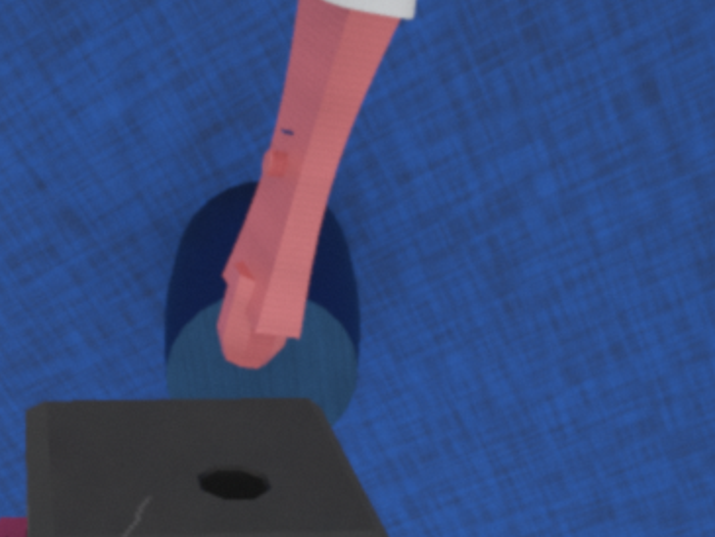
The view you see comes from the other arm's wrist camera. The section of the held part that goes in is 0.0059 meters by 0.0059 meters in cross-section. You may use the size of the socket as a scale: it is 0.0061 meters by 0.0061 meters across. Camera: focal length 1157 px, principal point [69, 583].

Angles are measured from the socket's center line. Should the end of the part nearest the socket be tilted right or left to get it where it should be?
right
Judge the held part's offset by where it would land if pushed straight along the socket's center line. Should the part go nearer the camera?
Yes
